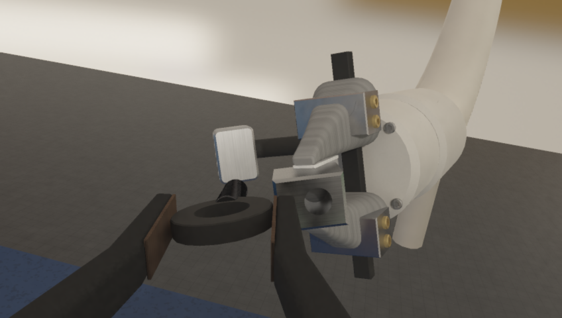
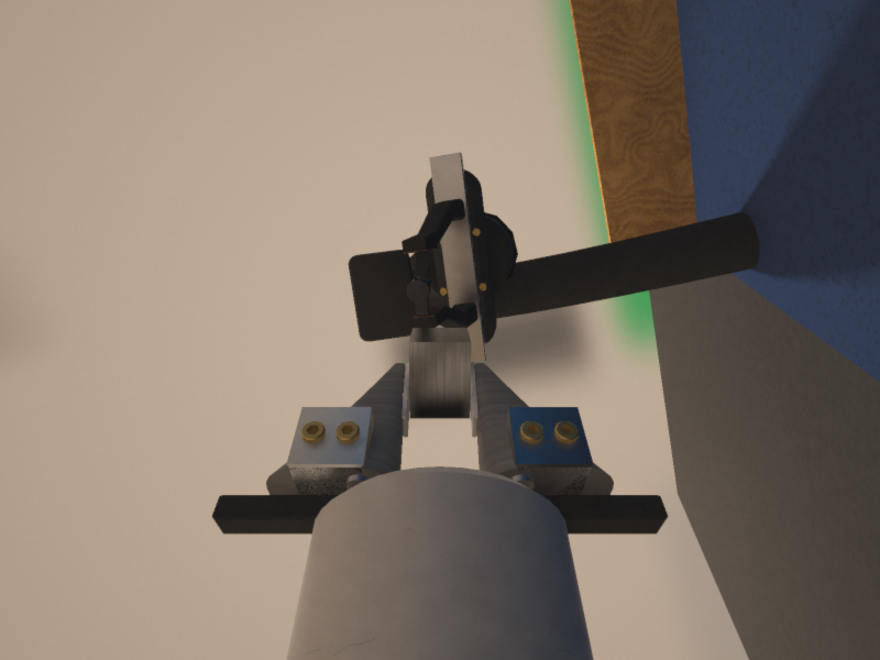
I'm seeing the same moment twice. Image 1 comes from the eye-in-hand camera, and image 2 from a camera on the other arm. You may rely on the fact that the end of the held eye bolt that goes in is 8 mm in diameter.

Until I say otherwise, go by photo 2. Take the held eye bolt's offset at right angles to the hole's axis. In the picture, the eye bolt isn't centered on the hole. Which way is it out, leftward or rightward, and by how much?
Leftward, 7.0 mm

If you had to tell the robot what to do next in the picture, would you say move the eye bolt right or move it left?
I'd say move it right.

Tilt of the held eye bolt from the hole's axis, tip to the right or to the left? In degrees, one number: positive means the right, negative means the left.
0

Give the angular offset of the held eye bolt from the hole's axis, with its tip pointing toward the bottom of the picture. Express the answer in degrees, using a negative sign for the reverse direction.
-1

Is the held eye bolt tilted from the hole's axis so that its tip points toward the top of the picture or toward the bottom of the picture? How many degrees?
Up, 1 degree

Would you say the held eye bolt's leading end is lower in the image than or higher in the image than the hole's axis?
Higher
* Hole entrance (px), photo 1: (318, 201)
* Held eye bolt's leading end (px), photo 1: (235, 190)
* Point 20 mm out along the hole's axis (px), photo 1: (323, 218)
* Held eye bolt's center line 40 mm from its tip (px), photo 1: (220, 226)
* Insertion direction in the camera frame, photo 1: [0.00, -0.12, 0.99]
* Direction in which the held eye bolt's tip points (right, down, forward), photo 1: [-0.01, -0.12, 0.99]
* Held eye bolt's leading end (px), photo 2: (418, 291)
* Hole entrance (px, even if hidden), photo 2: (439, 367)
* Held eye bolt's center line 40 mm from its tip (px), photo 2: (422, 282)
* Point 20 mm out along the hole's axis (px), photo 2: (439, 353)
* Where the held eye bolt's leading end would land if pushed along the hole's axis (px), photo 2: (418, 291)
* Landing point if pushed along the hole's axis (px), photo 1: (235, 190)

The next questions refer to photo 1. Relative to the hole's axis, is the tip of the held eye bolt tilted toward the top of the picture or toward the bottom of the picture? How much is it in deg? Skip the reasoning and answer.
0 degrees

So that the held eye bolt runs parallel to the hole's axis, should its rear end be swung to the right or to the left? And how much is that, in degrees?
Left, 1 degree
